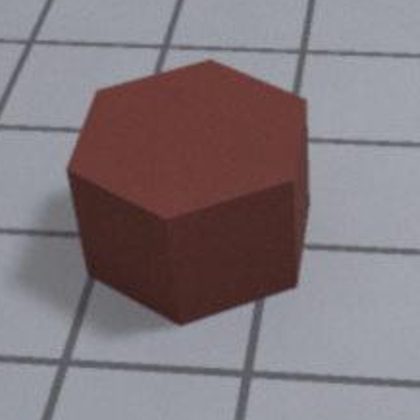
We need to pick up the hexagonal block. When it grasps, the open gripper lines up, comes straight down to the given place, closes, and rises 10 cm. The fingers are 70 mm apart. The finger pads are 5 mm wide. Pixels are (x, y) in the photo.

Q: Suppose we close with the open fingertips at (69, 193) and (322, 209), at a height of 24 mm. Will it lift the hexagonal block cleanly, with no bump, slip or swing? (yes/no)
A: yes
